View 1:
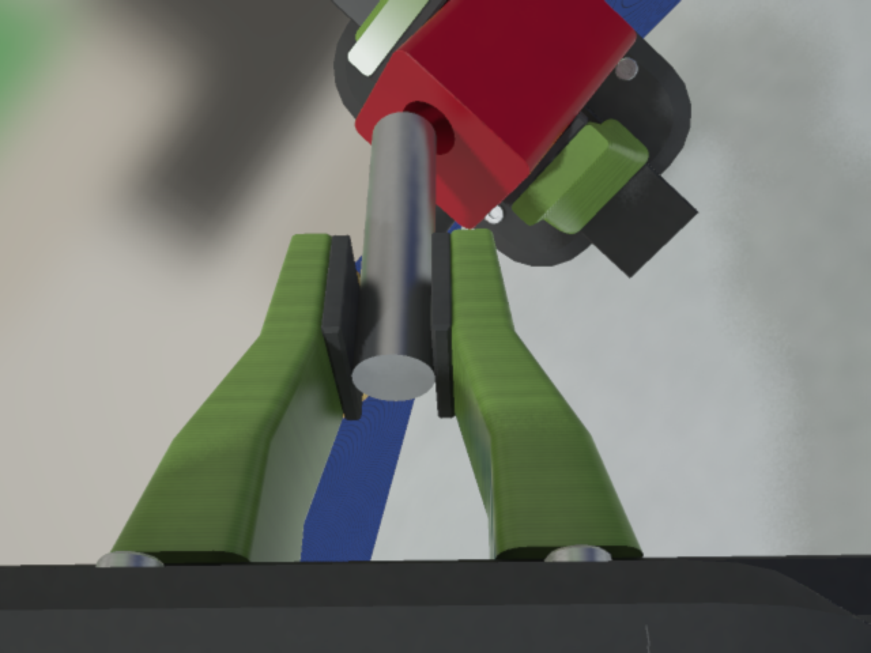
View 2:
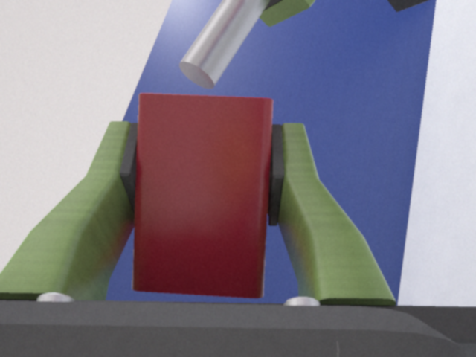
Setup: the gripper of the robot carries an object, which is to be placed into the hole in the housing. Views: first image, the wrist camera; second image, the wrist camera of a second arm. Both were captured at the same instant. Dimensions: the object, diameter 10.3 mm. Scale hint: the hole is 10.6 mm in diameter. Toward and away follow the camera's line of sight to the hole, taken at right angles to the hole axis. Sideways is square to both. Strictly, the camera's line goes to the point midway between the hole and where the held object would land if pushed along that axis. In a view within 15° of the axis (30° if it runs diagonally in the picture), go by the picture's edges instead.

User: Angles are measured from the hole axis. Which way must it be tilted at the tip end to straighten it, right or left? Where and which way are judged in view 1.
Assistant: right
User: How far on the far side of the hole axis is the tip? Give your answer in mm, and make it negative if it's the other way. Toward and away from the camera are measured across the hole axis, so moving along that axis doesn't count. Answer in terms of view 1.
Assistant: -2.8
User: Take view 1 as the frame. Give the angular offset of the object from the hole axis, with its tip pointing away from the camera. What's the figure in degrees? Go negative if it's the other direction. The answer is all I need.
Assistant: 21
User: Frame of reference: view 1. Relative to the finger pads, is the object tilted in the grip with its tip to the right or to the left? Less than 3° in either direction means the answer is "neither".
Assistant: neither
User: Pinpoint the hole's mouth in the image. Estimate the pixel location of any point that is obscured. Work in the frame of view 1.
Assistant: (428, 128)
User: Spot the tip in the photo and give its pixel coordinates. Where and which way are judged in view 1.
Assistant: (404, 138)
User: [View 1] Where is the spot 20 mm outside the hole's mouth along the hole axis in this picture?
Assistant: (360, 200)
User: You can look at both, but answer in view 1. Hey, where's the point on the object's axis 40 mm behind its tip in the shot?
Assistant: (395, 335)
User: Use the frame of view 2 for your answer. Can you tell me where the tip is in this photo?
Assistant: (196, 75)
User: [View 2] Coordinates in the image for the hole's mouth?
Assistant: (199, 103)
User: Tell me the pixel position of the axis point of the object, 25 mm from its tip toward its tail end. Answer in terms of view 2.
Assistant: (245, 2)
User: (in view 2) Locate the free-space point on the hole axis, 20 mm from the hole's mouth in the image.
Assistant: (202, 21)
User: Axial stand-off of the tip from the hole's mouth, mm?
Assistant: 7.4 mm
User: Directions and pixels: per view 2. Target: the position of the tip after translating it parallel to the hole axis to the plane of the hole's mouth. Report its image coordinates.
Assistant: (195, 105)
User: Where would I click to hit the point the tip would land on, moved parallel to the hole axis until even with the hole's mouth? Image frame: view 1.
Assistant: (428, 113)
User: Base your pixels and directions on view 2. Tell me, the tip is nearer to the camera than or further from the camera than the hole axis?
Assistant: further
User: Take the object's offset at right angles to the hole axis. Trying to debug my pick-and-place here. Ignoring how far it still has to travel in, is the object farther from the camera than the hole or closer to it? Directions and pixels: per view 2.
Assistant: Farther
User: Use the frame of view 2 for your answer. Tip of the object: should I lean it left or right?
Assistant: Right.
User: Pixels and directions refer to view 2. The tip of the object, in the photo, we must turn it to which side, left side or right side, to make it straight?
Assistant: right
